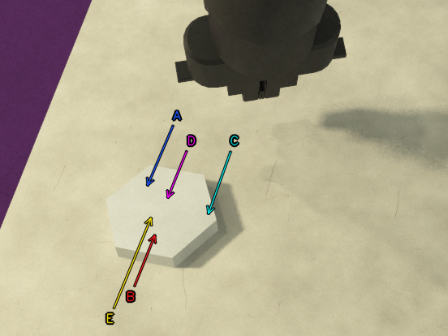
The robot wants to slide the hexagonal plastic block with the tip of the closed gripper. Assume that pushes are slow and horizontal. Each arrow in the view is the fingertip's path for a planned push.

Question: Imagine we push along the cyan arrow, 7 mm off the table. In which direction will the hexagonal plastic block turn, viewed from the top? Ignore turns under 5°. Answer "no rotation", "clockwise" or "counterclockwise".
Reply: clockwise
